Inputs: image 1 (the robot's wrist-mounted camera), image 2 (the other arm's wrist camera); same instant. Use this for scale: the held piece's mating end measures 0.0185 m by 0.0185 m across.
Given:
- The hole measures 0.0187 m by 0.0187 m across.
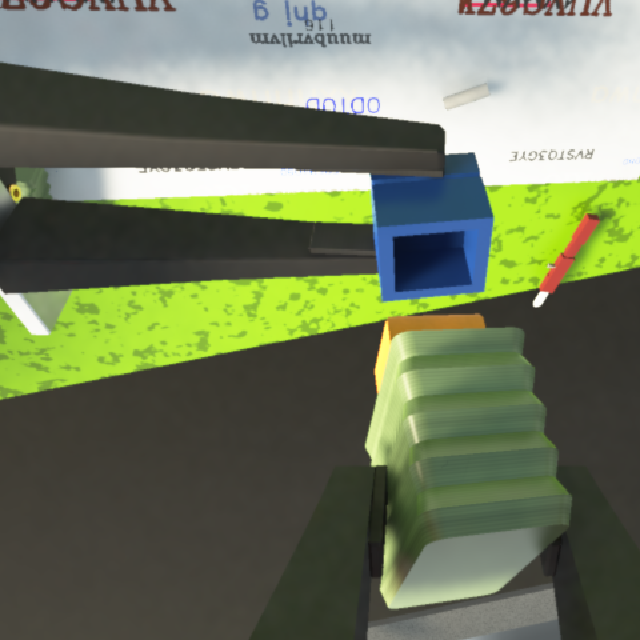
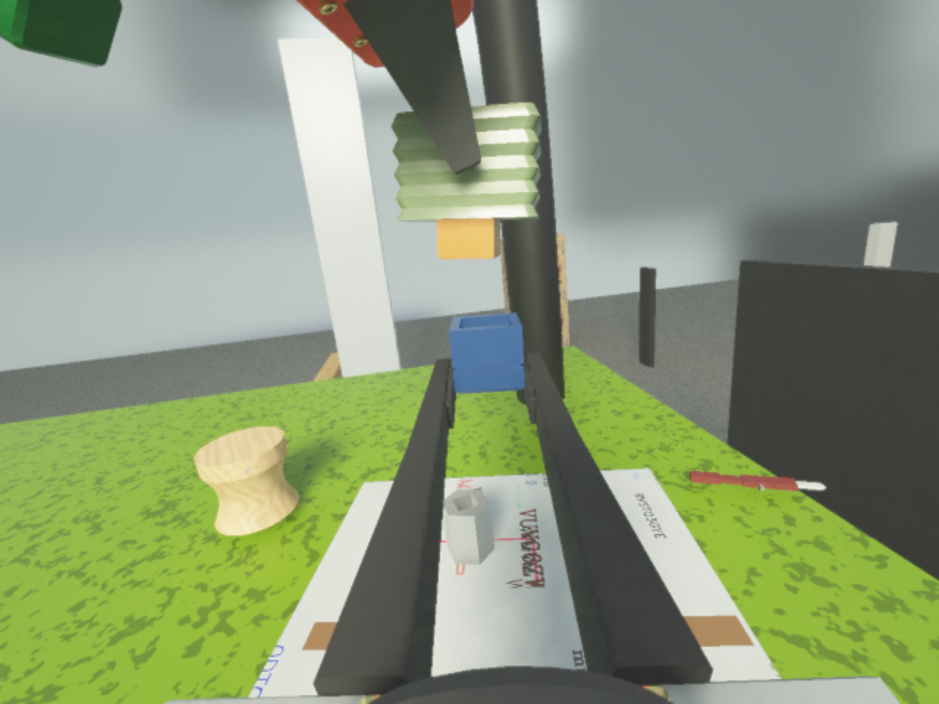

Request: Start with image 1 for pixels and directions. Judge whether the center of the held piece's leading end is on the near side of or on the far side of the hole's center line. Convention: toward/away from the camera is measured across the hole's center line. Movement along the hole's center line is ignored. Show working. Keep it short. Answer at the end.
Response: Image 1: tip at (426, 340), hole at (435, 262)
Image 2: tip at (470, 257), hole at (485, 321)
Let g be the gap along the axis, d the offset away from image 1's camera, and s the offset to the right in image 1
s ≈ -4.9 mm
In image 1 it looks 15.0 mm out along the axis: 0.75 g + 0.66 d + 0.01 s = 15.0
In image 2 it looks -3.5 mm across the axis (right is positive): 0.99 d - 0.13 s = -3.5
Solving: g = 23.7 mm, d = -4.2 mm
=> near side
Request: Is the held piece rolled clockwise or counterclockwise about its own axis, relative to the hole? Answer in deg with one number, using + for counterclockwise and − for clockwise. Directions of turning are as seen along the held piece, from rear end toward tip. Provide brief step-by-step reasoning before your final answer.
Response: Across its tip, its midline runs from (382, 342) to (468, 339)
Matched to the hole, that would run from (382, 346) to (469, 335)
So it's rolled about 9° clockwise
=> -9
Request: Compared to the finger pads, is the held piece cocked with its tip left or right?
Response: left
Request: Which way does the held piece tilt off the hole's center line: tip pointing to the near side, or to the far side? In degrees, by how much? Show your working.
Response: Tip at (426, 340)
30 mm back along its center line: (452, 487)
If it were straight, that would be at (450, 484)
The difference has a component of 3.9 px to the far side
At about 2.26 px/mm, that's 3.9 / 2.26 = 1.7 mm
Its rear end leans asin(1.7 / 30) = 3° that way, so its tip points to the near side
=> 3 degrees to the near side
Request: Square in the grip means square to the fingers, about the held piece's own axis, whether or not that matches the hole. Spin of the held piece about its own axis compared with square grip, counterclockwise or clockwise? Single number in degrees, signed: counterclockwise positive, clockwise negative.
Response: -10
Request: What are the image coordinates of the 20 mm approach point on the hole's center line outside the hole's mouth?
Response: (449, 332)
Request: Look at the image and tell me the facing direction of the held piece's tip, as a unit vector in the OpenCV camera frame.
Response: [-0.18, -0.80, 0.57]
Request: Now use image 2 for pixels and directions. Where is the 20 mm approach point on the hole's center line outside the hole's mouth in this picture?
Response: (481, 266)
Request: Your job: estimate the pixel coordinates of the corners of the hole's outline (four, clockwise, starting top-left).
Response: (461, 318), (508, 314), (512, 324), (458, 328)
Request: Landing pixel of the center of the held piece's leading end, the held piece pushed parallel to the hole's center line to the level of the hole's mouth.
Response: (475, 324)
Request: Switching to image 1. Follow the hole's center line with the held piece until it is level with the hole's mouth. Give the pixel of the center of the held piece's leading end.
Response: (411, 253)
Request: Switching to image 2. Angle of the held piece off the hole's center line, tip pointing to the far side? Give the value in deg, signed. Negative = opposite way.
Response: -1
